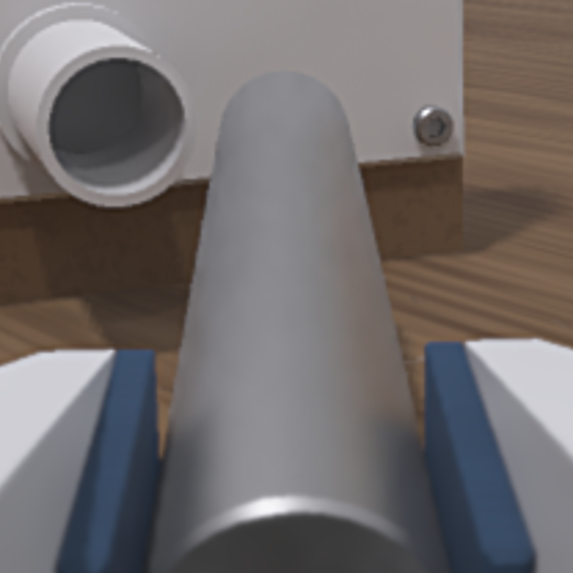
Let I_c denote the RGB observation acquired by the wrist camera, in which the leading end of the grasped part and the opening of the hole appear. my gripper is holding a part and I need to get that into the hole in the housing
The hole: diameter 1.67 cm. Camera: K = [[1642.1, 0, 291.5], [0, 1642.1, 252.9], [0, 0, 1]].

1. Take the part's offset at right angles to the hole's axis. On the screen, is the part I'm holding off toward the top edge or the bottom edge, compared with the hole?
bottom
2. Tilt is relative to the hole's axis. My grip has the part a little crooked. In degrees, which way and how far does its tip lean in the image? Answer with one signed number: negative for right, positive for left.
-16°
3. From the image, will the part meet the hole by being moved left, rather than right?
Yes
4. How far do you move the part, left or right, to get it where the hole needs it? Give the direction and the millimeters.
20.2 mm left
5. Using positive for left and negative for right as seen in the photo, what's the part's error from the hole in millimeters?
-20.2 mm
